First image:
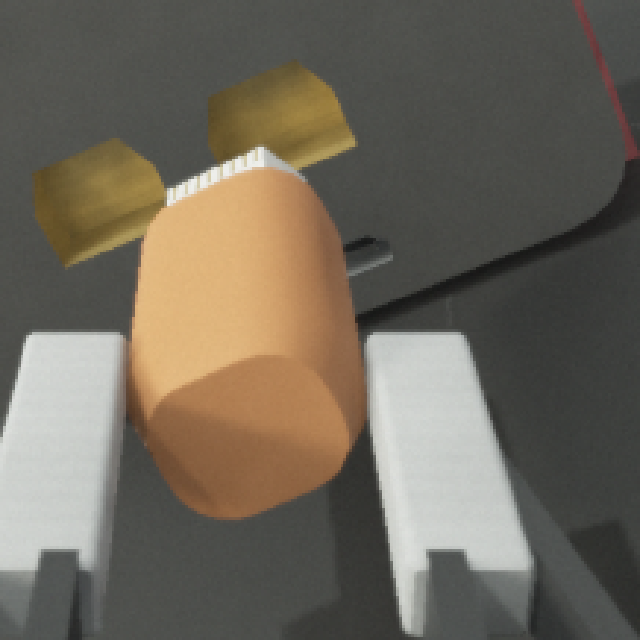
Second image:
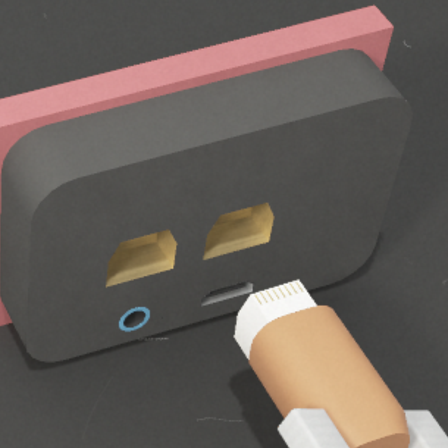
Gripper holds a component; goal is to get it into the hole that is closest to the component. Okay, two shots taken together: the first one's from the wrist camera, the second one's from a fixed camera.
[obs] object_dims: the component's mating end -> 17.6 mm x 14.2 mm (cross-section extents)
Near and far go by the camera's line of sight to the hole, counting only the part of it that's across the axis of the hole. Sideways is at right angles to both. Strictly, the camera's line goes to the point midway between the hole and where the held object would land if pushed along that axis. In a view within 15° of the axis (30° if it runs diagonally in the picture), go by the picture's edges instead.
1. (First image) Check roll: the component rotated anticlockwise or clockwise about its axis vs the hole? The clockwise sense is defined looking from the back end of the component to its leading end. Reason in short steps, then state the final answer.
Across its leading end, its midline runs from (176, 246) to (309, 186)
Matched to the hole, that would run from (175, 244) to (310, 188)
So it's rolled about 2° anticlockwise
So: Anticlockwise

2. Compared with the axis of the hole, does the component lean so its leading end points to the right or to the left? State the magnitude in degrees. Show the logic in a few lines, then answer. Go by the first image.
Leading end at (242, 216)
30 mm back along its center line: (245, 341)
If it were straight, that would be at (245, 341)
The difference has a component of 0.0 px to the right
At about 9.95 px/mm, that's 0.0 / 9.95 = 0.0 mm
Its back end leans asin(0.0 / 30) = 0° that way
So: 0 degrees

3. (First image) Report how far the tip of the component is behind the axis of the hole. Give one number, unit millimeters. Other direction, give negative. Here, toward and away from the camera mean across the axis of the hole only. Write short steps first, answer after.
The first image: leading end at (242, 216), hole at (273, 125)
The second image: leading end at (270, 306), hole at (240, 230)
Let g be the gap along the axis, d the offset away from the first image's camera, and s the offset to the right in the first image
s ≈ -4.6 mm
In the first image it looks 10.5 mm out along the axis: 0.36 g + 0.93 d + 0.03 s = 10.5
In the second image it looks 19.1 mm out along the axis: 0.81 g + 0.37 d + 0.46 s = 19.1
Solving: g = 25.5 mm, d = 1.6 mm
So: 1.6

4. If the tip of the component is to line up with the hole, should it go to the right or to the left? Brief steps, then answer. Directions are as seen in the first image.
Leading end at (242, 216), hole at (273, 125)
Gap along the axis ≈ 25.7 mm
Pushed straight in, it lands at (240, 137)
Its miss has a component of 34.0 px to the left
Scale that way ≈ 7.41 px/mm
Offset = 34.0 / 7.41 = 4.6 mm
So: Right

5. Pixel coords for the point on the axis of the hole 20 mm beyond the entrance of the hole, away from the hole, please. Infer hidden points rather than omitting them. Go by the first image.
(278, 184)

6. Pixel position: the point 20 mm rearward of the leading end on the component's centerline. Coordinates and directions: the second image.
(311, 367)

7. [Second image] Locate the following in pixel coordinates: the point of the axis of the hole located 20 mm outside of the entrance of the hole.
(277, 285)

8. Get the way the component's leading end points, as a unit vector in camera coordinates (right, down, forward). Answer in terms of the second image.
[-0.32, -0.72, 0.61]

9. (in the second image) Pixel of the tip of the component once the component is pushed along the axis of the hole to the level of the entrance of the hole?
(222, 234)

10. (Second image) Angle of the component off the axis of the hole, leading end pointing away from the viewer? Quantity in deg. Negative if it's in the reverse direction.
0
